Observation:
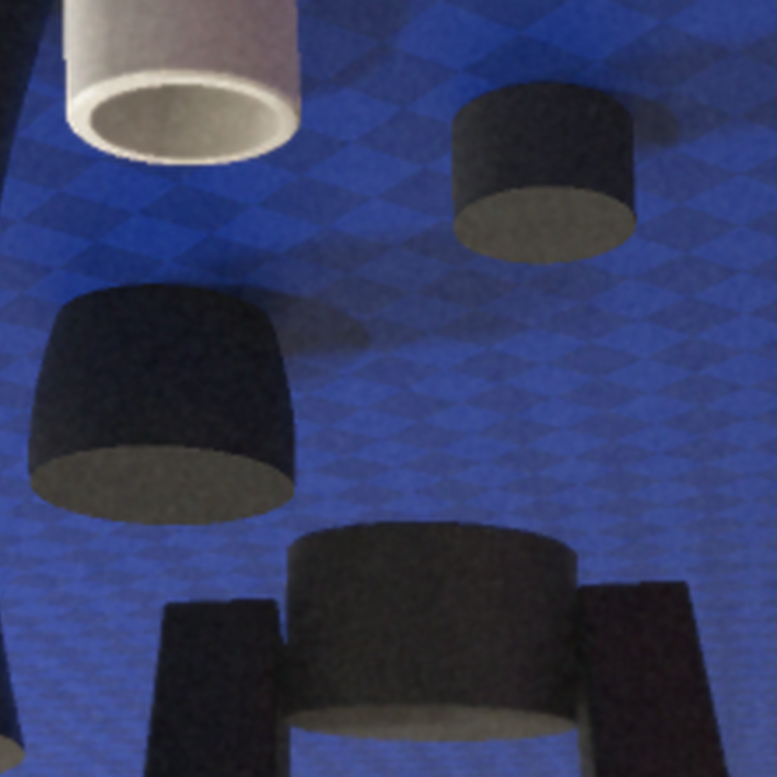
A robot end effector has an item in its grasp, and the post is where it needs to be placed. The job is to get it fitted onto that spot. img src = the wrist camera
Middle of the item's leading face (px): x=432, y=551
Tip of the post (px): x=185, y=123
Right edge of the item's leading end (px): x=576, y=556
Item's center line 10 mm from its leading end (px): x=429, y=707
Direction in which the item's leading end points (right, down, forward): [0.01, -0.99, 0.13]
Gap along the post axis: 25 mm
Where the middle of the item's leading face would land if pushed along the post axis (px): x=415, y=173
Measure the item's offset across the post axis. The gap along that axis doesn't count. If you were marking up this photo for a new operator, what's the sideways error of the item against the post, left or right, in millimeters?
Right, 14 mm
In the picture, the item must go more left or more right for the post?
More left
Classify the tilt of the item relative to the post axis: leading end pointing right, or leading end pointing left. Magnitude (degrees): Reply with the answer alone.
Right, 4°
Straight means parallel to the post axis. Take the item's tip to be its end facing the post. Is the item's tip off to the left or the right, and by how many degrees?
The right, 4°
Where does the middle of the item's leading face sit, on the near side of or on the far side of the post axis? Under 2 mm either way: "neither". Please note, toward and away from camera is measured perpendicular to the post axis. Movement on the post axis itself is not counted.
Far side
